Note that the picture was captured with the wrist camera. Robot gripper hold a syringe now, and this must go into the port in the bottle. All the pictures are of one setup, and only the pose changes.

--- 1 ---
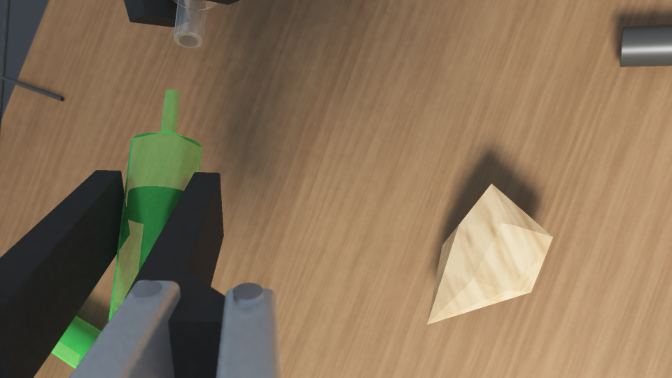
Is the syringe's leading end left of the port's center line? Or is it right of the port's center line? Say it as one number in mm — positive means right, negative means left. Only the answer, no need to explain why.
-2
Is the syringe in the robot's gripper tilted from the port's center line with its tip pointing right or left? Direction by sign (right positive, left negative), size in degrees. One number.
-1
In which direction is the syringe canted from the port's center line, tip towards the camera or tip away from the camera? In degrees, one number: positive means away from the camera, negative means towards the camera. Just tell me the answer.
-4
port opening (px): (188, 41)
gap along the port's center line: 16 mm

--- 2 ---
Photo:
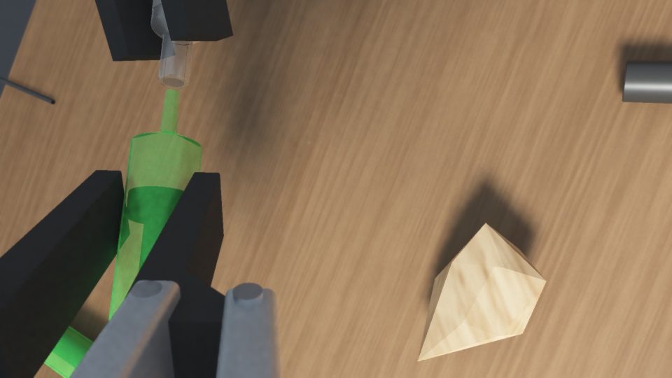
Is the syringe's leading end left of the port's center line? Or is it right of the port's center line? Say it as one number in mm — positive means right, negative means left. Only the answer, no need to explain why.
0
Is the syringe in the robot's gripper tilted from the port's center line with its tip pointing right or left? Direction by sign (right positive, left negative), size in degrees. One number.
0
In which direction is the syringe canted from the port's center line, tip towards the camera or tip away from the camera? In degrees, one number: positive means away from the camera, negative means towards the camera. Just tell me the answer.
0
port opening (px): (173, 82)
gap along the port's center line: 3 mm

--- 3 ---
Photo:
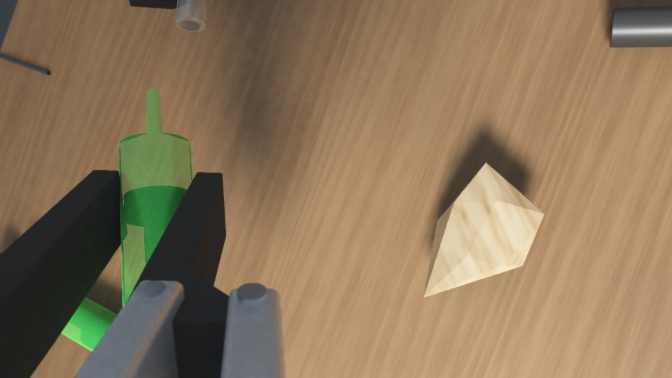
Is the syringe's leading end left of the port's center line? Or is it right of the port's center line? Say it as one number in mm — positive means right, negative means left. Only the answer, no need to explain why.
-8
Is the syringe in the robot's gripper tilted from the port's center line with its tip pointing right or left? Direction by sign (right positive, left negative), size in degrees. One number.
-6
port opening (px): (190, 25)
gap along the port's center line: 20 mm

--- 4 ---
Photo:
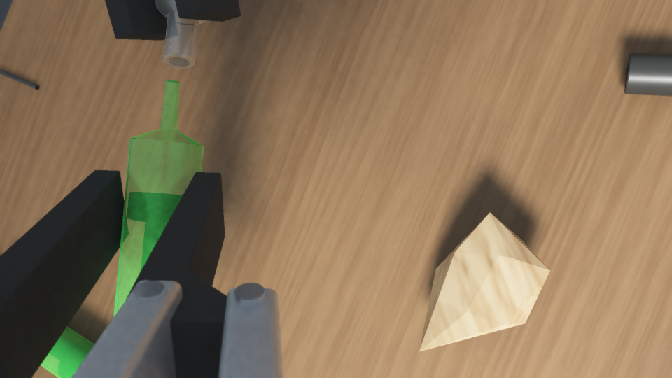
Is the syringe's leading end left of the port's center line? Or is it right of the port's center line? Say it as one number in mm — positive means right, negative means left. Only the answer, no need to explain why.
-1
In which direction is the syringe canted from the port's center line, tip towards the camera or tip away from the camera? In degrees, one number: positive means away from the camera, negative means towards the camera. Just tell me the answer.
-18
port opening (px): (179, 62)
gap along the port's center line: 7 mm

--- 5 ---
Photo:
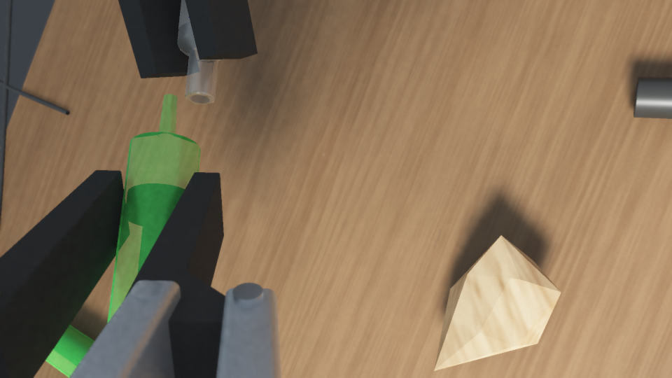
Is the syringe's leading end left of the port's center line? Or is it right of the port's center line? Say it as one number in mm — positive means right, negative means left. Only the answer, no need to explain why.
-7
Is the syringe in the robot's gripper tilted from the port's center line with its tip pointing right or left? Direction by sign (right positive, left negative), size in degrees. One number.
-1
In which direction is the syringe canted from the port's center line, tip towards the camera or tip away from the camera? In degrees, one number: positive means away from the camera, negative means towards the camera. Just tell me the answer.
5
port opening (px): (200, 99)
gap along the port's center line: 1 mm

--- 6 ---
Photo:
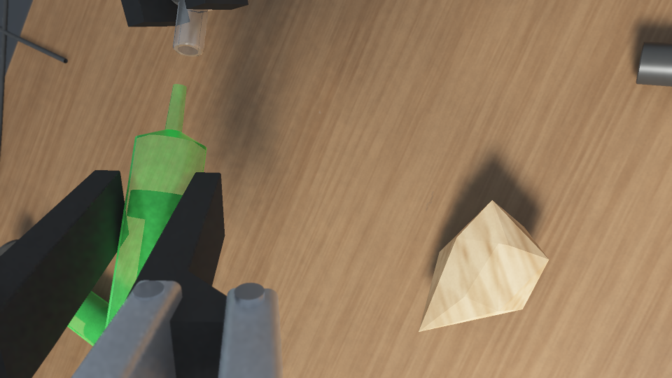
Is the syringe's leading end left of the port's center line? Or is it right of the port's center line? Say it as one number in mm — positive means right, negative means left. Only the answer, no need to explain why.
-1
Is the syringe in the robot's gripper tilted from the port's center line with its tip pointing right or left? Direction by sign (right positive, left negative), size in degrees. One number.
1
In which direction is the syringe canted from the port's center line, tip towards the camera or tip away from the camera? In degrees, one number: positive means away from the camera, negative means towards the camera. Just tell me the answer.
-6
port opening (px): (188, 50)
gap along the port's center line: 11 mm

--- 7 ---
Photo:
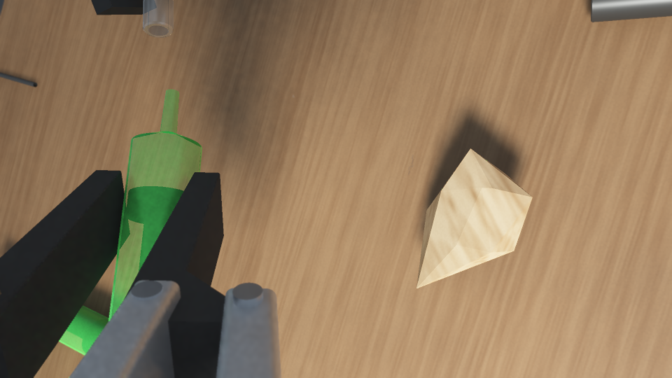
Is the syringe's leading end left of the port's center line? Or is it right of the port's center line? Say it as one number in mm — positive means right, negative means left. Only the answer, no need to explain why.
4
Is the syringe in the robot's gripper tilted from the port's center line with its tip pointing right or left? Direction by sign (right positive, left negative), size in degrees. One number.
5
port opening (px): (158, 30)
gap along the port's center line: 18 mm

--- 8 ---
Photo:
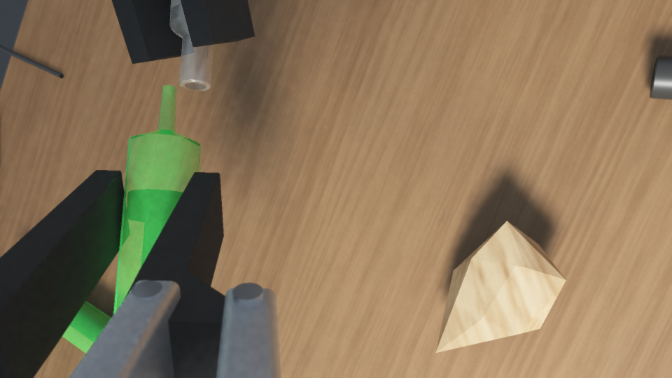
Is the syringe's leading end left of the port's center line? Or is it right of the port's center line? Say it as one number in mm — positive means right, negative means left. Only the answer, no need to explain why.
-6
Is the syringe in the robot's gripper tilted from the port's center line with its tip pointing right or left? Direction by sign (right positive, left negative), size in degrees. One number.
0
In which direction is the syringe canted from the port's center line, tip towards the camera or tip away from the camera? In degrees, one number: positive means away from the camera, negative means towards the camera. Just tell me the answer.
0
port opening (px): (195, 86)
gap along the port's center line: 1 mm
